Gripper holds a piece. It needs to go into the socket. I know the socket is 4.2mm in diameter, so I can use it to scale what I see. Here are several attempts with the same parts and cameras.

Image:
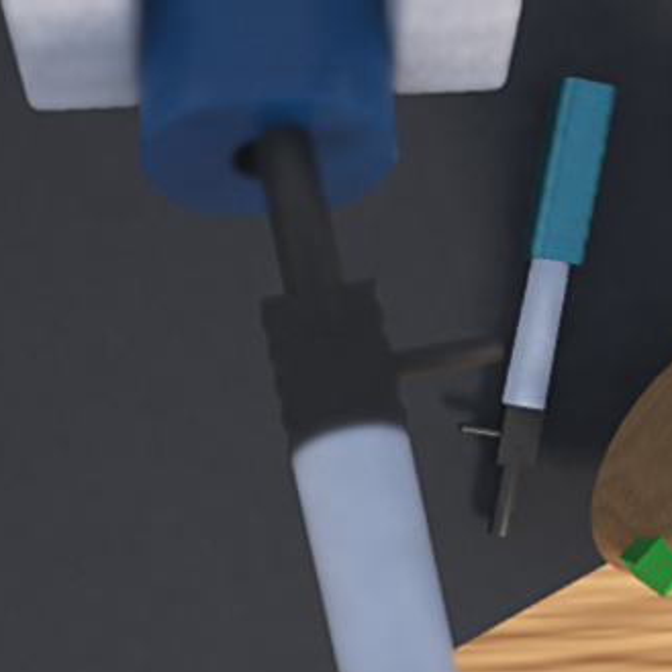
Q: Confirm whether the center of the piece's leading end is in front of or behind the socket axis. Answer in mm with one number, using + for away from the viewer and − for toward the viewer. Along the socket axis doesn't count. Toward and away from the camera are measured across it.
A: -2.5

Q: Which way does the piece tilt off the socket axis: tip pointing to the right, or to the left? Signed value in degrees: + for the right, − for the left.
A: -9

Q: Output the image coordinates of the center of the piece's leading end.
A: (282,140)

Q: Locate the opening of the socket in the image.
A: (263,160)

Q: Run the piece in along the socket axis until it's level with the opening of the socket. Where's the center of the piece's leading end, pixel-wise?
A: (282,134)

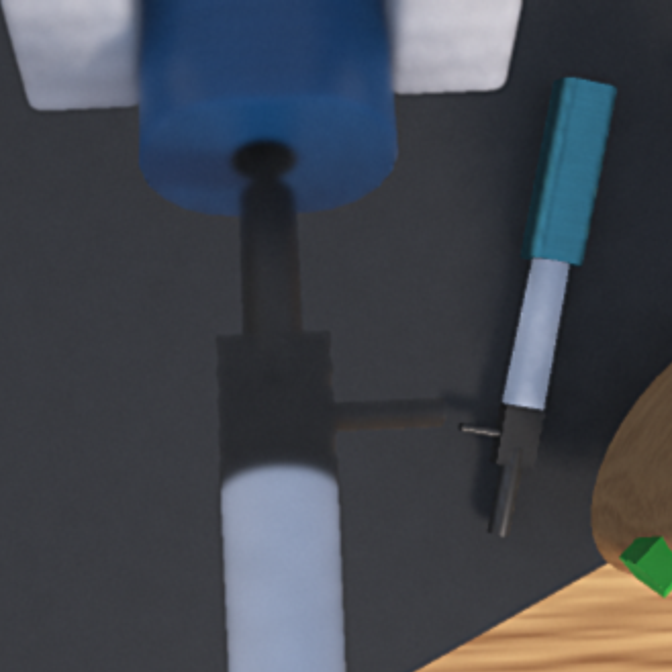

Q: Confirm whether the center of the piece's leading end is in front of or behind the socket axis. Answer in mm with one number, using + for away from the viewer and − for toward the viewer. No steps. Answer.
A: 1.2

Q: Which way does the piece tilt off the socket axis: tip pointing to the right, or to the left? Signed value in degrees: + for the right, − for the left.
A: 0

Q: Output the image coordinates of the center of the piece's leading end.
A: (267,195)

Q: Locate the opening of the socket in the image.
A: (263,160)

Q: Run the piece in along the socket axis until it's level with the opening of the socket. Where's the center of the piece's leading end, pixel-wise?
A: (266,171)

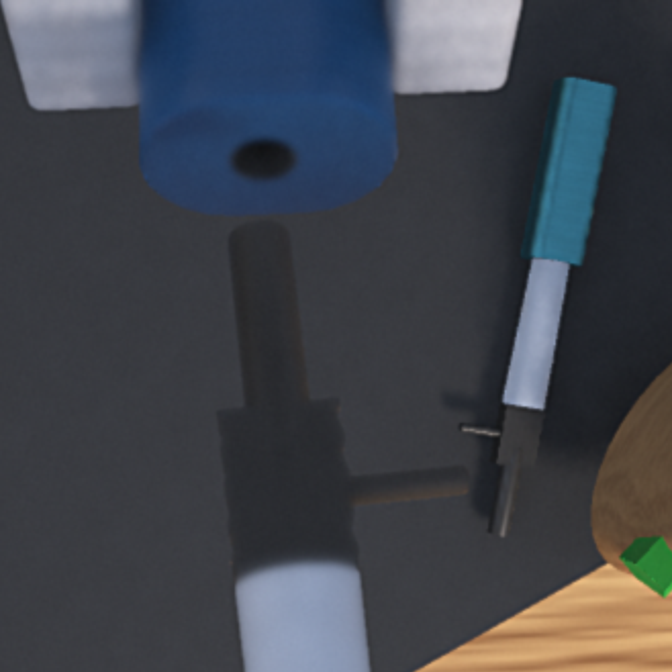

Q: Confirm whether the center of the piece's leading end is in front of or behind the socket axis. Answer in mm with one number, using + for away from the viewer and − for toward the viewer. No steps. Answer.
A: -4.4

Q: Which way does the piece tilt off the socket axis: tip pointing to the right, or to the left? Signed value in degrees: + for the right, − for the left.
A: -4

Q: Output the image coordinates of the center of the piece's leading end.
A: (258,236)

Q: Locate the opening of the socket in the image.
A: (263,160)

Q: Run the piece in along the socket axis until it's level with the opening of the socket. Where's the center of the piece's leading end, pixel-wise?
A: (254,116)

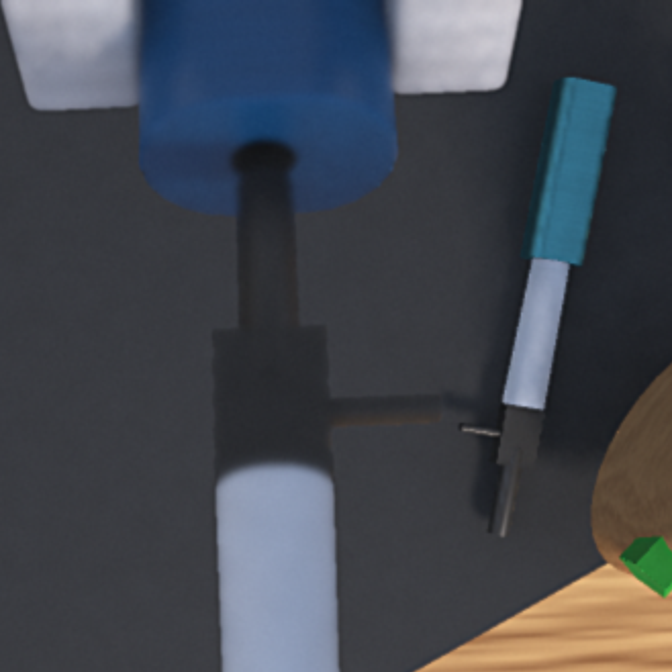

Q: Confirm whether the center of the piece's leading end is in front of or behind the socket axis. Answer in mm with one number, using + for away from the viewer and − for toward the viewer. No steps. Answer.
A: 0.0

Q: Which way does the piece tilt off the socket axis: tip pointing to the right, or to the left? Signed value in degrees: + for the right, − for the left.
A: 0

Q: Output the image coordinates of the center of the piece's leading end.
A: (264,184)

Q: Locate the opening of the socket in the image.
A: (263,160)

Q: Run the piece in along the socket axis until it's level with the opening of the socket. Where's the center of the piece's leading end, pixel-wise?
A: (263,160)

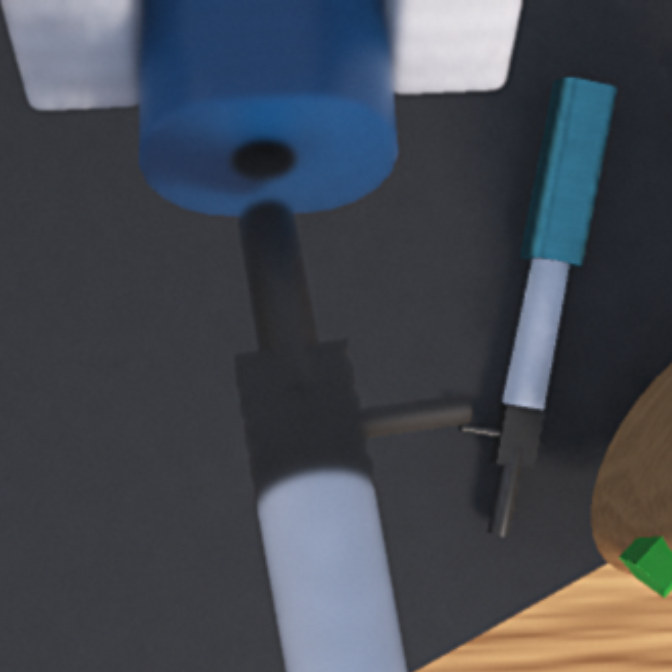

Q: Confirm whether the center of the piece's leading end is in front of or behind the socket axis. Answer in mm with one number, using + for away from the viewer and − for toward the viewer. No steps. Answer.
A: 2.1

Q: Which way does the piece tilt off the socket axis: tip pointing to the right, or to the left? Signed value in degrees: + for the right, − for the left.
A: -6

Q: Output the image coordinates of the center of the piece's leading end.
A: (265,217)

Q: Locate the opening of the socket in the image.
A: (263,160)

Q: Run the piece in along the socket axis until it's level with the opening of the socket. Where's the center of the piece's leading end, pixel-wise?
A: (264,179)

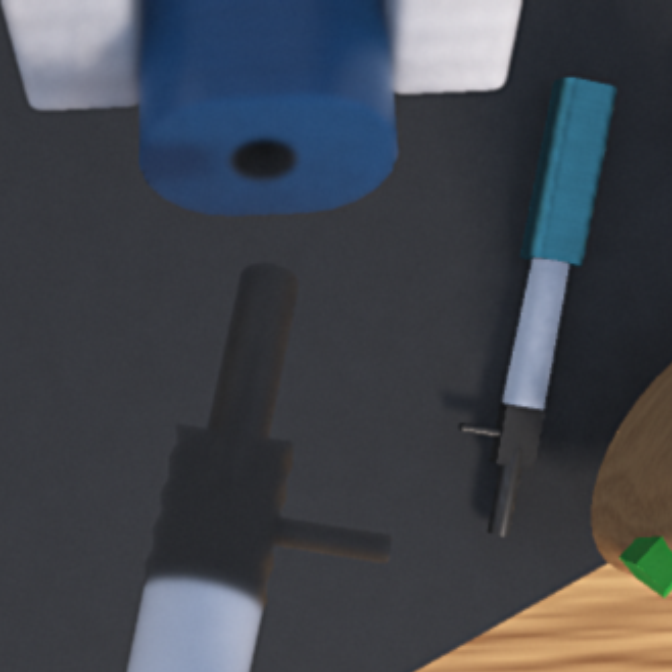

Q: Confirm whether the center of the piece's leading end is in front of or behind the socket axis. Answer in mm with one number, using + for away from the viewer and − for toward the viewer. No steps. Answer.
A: 0.1

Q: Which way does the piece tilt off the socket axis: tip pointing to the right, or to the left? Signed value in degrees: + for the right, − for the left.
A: 12

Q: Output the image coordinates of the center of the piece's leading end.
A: (270,279)

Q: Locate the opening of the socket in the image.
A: (263,160)

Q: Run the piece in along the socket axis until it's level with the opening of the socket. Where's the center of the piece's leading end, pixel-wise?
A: (266,160)

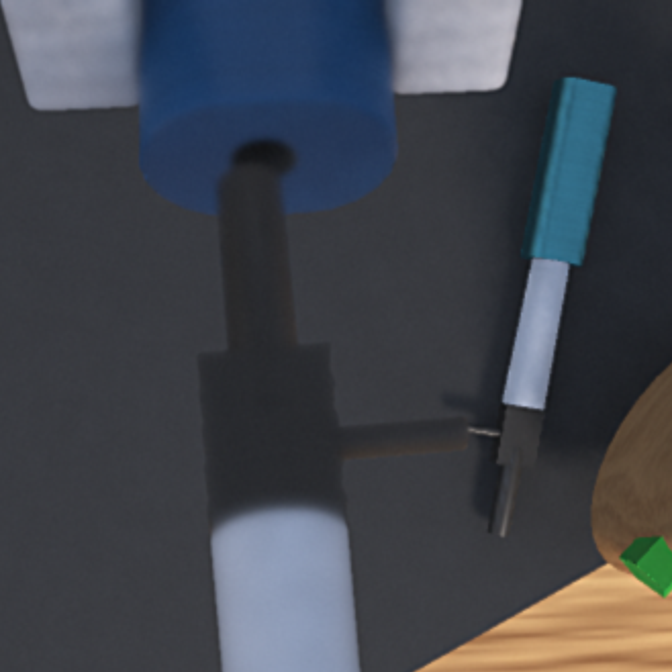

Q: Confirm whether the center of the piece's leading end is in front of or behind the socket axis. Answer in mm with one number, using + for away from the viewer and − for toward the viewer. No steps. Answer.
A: -9.5

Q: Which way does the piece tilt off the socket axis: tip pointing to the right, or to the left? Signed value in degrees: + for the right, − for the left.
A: -3

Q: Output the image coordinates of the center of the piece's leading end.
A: (248,183)

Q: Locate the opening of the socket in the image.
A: (263,160)

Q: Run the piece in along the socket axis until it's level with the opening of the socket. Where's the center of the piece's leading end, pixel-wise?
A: (245,60)
